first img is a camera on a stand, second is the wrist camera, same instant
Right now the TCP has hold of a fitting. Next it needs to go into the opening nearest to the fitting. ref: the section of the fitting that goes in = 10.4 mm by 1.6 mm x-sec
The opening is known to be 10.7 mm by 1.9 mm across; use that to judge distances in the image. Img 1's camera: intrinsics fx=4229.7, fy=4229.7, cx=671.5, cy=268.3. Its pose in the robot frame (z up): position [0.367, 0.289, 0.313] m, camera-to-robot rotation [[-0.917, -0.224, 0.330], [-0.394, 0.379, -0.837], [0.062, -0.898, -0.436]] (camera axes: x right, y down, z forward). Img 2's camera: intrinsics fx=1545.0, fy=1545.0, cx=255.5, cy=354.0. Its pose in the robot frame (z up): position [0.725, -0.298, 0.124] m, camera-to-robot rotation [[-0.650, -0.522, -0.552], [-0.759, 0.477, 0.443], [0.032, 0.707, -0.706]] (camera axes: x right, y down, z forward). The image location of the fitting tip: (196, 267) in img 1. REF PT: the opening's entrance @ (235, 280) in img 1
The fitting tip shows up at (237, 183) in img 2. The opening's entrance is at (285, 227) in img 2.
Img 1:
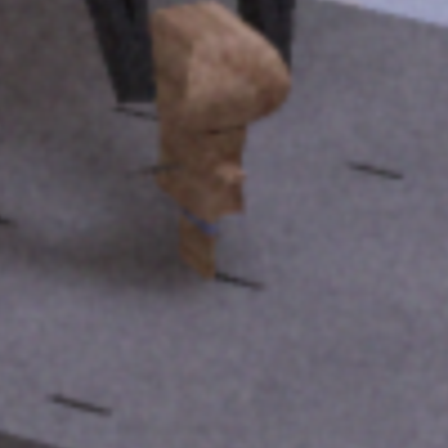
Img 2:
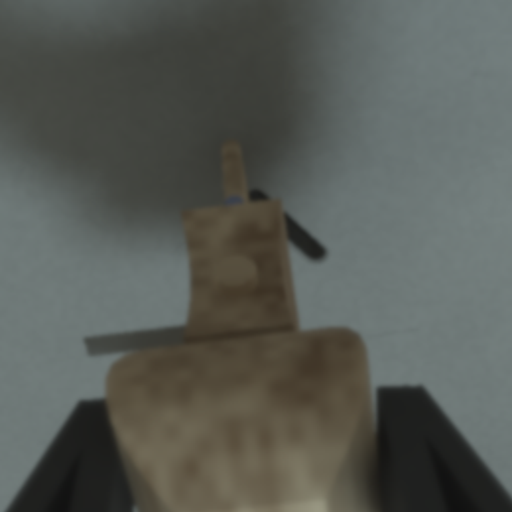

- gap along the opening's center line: 0.4 mm
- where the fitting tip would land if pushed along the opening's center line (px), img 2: (237, 181)
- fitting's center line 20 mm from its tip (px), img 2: (247, 341)
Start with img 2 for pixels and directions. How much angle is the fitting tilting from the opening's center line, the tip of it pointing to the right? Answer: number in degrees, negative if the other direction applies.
-1
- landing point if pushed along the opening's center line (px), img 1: (196, 269)
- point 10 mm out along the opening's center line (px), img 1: (236, 222)
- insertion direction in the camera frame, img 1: [-0.06, 0.90, 0.44]
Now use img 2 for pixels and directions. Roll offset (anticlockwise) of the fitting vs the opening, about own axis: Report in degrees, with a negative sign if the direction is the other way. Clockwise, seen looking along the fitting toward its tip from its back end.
-34
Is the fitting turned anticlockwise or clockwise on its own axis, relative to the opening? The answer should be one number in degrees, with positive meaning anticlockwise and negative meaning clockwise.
-34
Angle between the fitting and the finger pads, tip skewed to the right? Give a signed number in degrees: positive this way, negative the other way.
-1
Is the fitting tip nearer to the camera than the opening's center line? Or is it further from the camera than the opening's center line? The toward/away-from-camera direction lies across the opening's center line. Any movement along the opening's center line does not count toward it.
nearer
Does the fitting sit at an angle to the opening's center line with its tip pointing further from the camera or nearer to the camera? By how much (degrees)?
0°
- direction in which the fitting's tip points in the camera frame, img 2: [-0.05, -0.71, 0.71]
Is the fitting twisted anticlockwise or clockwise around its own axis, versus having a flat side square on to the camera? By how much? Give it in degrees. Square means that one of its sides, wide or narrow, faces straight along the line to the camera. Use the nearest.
5° anticlockwise
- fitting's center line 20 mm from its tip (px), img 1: (200, 152)
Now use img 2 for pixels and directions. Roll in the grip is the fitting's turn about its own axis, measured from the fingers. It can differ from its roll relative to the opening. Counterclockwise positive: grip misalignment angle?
+5°
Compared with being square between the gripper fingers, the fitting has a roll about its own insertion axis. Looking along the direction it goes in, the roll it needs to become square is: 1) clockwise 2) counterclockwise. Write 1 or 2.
1
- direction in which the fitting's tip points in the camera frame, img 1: [-0.08, 0.90, 0.43]
